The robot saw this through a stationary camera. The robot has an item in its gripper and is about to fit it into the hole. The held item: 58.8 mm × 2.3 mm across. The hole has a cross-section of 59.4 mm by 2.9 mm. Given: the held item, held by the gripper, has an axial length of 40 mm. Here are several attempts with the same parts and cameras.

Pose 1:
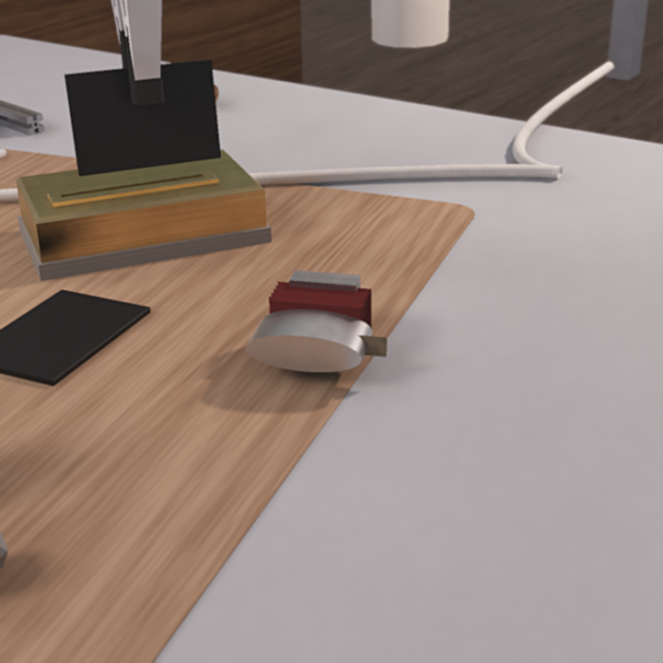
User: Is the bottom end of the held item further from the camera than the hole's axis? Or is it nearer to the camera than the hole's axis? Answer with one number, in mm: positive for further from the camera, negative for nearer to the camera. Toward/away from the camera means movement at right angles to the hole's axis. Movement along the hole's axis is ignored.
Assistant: 1.3
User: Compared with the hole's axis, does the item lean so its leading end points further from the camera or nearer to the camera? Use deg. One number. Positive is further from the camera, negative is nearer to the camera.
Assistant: -7.7
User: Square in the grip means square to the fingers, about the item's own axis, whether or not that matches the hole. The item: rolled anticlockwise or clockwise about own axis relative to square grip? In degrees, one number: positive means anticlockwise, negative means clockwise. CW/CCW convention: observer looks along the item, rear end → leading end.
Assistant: 0.0
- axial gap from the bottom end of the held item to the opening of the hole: 7.0 mm

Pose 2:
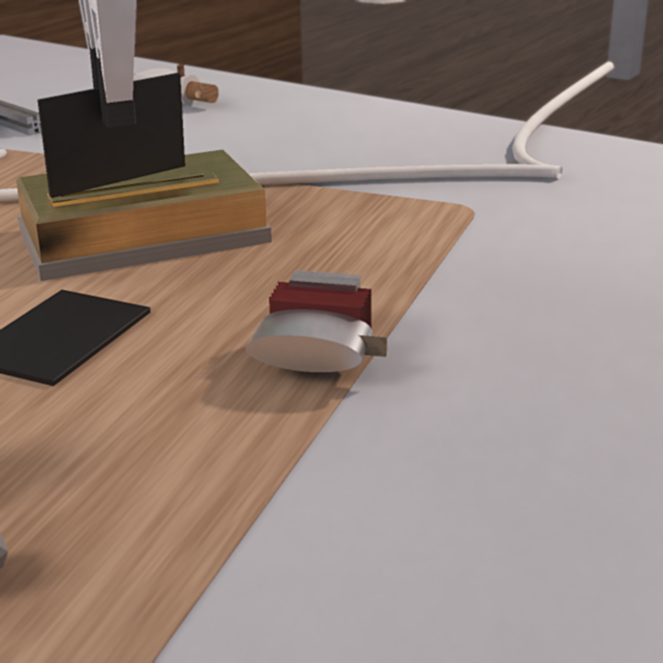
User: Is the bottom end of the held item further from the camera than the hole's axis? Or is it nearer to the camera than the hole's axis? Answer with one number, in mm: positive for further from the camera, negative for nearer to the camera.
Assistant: -2.7
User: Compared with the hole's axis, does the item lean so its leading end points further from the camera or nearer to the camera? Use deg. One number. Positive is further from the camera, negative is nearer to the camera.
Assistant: 5.4
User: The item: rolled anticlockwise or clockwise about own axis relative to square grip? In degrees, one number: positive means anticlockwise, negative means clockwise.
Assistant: 11.5
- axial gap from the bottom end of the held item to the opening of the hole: 3.2 mm

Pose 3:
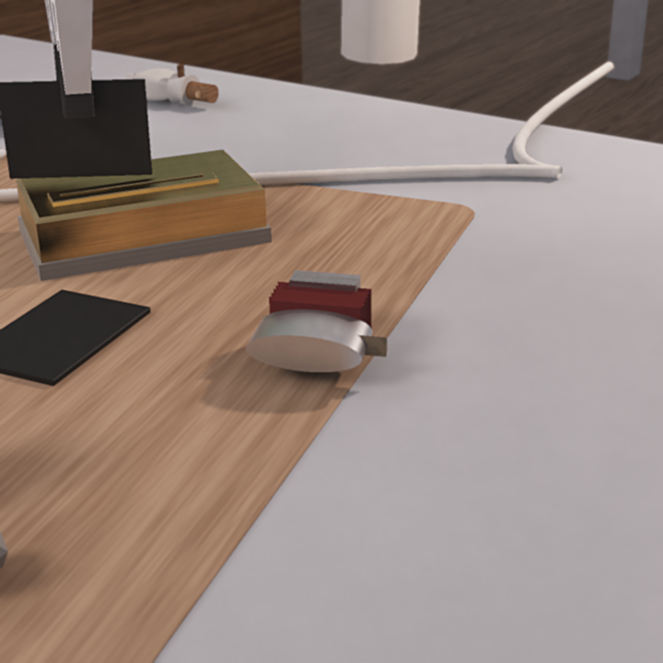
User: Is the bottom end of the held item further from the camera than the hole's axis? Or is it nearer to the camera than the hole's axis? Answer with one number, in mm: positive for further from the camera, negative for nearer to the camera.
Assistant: 15.3
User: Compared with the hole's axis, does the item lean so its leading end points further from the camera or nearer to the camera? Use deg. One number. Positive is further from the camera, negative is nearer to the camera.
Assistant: -0.2
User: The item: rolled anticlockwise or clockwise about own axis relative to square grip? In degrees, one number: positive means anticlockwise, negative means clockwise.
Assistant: -14.8
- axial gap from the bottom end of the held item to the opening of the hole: 0.5 mm

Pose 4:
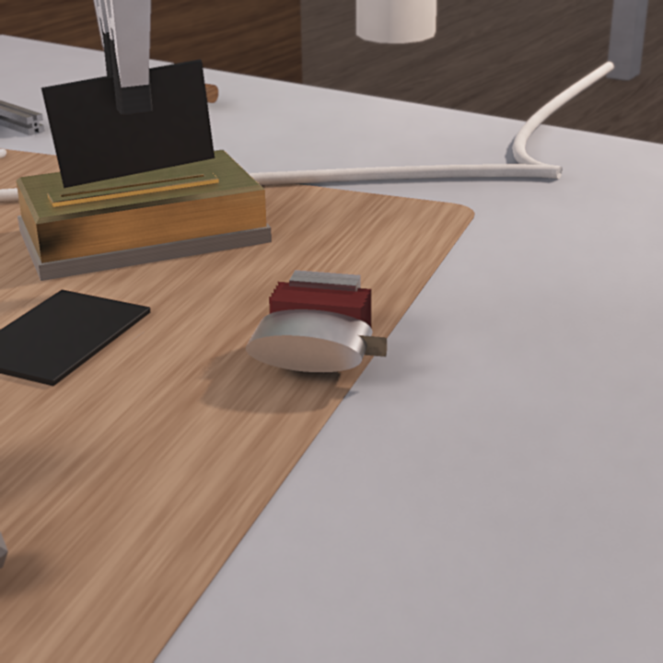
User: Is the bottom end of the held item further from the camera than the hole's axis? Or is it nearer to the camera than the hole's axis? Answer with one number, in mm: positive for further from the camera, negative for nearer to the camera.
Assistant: -25.4
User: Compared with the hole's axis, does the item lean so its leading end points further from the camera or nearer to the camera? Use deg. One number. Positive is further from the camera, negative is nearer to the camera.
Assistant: 8.4
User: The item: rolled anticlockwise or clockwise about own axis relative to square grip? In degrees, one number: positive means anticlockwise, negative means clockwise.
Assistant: -5.1
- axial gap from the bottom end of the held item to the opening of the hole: 14.1 mm

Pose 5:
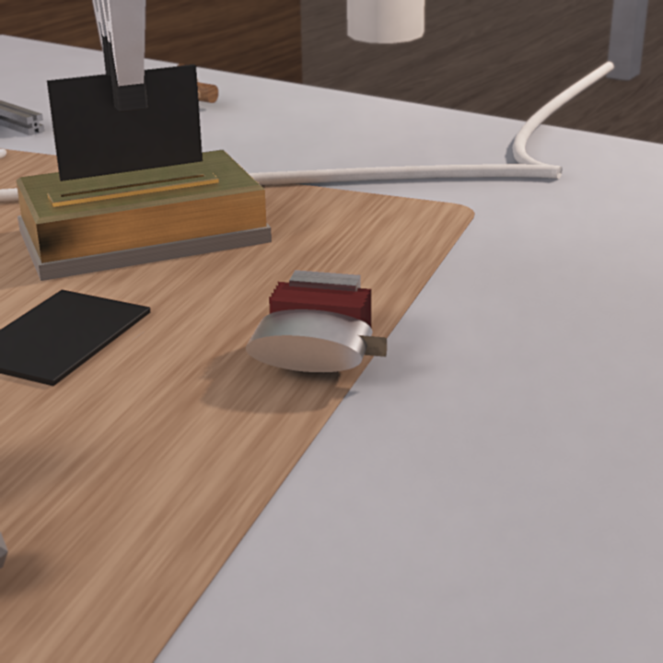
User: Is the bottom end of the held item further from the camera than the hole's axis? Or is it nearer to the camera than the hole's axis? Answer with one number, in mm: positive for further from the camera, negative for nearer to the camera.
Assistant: 0.0
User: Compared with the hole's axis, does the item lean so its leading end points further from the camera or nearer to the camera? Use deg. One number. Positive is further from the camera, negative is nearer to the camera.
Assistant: 0.0
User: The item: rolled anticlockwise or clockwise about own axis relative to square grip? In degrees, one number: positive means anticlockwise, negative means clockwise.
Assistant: 0.0
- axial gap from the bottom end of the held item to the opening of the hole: 6.3 mm

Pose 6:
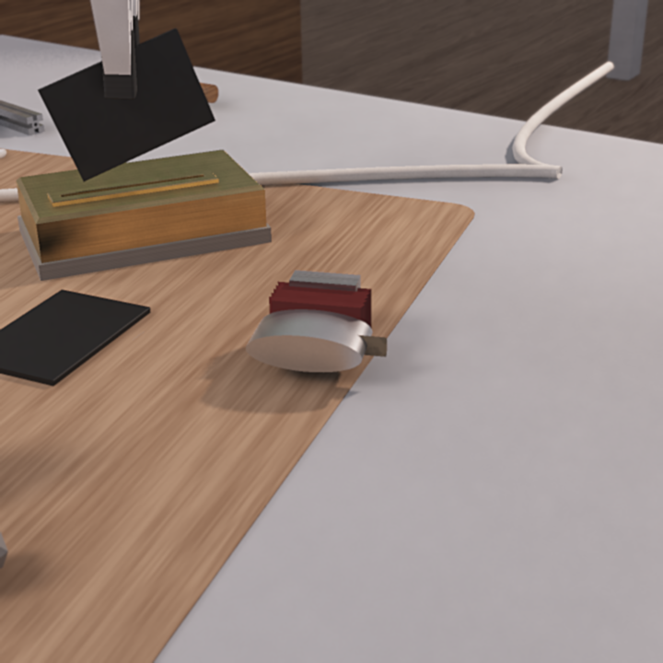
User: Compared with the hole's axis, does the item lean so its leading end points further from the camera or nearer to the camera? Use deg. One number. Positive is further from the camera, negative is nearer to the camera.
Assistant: 0.5
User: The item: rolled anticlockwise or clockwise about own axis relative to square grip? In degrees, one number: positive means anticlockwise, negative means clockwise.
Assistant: 20.2
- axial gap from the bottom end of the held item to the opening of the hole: 14.3 mm

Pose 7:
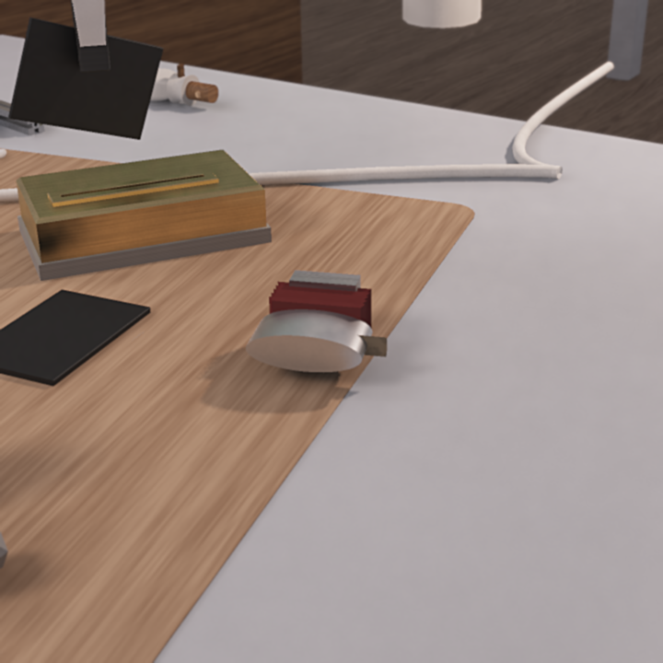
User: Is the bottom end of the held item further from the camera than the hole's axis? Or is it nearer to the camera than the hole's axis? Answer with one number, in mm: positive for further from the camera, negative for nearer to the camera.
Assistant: 18.1
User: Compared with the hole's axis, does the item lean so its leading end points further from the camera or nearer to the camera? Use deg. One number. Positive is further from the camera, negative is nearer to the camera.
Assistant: -4.8
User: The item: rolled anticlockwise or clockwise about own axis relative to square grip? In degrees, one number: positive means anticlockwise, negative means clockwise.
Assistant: 20.5
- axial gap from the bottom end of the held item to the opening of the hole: 19.8 mm
